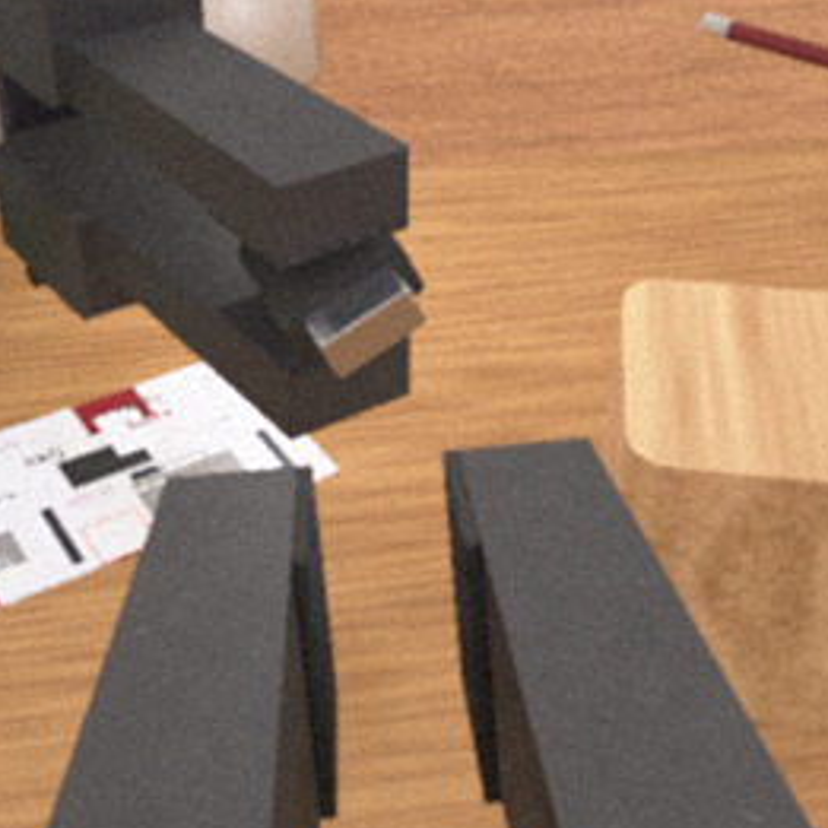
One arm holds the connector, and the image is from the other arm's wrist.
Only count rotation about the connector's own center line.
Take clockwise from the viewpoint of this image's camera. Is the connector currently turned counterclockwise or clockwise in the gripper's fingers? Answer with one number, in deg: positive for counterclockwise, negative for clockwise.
25.9
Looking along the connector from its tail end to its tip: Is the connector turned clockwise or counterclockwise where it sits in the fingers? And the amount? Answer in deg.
25.9 degrees clockwise
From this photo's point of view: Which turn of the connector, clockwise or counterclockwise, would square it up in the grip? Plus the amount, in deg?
25.9 degrees clockwise
